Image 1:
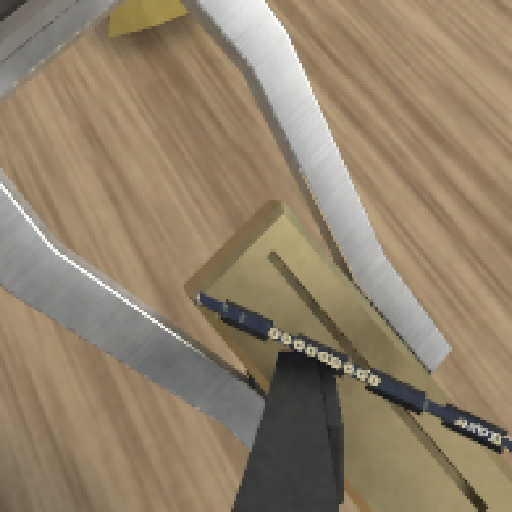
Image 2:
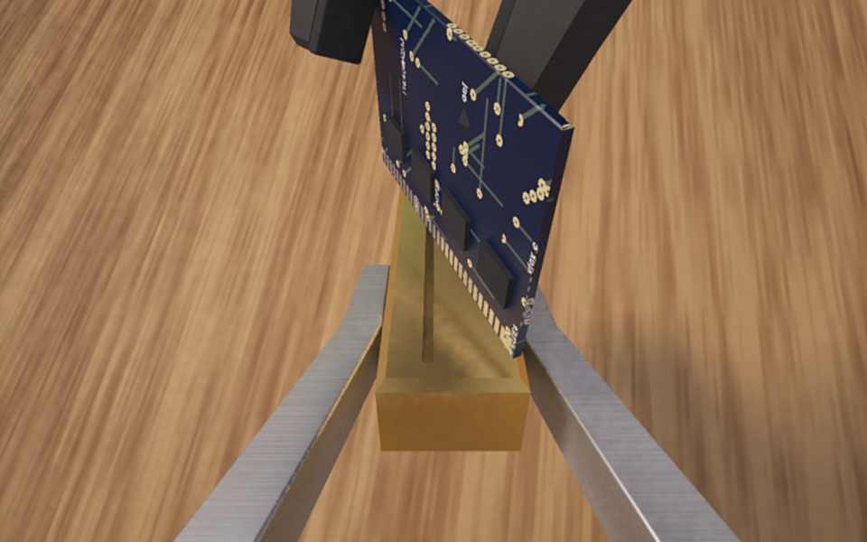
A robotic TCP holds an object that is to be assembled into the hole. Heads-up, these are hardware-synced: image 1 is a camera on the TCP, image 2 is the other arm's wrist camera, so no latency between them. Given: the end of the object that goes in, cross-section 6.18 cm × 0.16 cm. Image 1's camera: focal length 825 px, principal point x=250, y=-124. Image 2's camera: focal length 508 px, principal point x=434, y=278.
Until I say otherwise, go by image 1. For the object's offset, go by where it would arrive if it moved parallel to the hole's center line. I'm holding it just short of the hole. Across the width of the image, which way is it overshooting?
To the left.
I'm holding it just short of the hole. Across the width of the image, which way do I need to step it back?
To the right.
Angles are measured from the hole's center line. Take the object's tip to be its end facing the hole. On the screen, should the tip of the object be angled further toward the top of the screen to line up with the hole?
Yes
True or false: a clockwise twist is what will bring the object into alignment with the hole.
True
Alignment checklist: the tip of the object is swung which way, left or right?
right
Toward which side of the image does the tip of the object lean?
Right
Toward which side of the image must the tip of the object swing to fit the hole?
Left
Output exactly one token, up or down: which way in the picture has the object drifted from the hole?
up
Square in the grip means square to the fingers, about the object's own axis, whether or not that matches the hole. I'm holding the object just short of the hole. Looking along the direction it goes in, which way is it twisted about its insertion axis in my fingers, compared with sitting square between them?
Clockwise
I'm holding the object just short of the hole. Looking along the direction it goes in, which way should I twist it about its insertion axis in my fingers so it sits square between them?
Counterclockwise
